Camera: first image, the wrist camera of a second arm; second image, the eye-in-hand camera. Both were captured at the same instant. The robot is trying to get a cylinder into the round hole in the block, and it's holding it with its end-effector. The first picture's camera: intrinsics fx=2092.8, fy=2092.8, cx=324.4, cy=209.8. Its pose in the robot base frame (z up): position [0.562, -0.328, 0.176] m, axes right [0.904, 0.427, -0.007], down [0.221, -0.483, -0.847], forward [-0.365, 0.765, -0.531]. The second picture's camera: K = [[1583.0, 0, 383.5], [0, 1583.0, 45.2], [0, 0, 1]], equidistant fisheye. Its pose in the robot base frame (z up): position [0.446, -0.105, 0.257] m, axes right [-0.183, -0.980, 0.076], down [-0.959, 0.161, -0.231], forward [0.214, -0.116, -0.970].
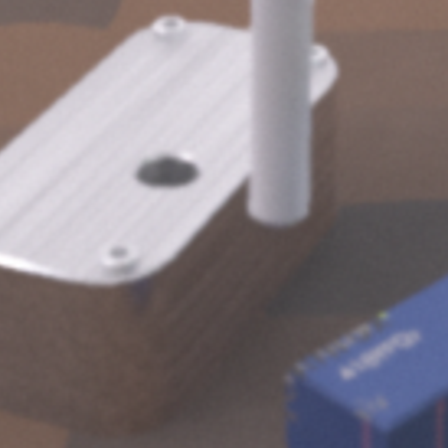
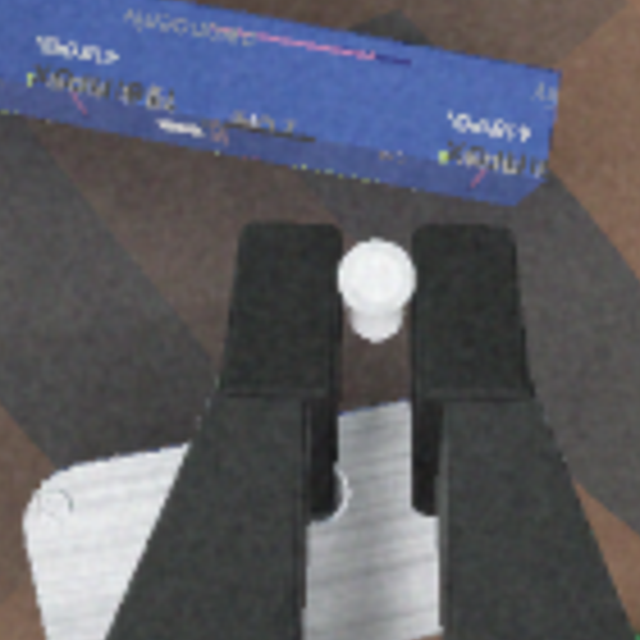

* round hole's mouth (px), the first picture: (168, 170)
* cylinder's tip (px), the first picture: (278, 218)
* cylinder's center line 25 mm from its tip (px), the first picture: (281, 40)
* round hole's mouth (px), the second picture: (314, 492)
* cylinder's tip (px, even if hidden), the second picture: (375, 313)
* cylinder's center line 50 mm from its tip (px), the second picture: (376, 289)
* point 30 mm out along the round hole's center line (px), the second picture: (322, 504)
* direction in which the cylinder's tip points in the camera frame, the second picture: [-0.01, 0.22, 0.98]
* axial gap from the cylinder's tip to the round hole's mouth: 5.9 mm
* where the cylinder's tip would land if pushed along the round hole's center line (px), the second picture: (373, 316)
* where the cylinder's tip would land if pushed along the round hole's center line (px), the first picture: (279, 255)

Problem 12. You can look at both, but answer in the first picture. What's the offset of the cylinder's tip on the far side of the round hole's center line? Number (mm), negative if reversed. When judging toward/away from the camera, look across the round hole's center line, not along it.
-22.9

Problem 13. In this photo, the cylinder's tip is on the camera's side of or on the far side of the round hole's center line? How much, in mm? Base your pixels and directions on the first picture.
camera's side, 22.9 mm

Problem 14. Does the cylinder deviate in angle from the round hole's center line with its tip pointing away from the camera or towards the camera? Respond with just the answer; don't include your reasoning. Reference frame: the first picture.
towards

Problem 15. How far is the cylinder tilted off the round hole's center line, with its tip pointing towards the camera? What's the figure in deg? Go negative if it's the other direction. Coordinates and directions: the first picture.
+4

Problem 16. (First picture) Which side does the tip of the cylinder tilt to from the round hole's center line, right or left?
left

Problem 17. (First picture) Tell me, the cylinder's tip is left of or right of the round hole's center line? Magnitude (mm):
right, 14.6 mm

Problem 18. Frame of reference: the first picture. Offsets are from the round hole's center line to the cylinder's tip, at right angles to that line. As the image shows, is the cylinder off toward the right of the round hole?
Yes

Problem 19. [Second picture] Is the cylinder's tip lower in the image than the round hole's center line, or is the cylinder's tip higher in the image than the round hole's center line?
higher

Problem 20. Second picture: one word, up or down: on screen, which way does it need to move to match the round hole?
down
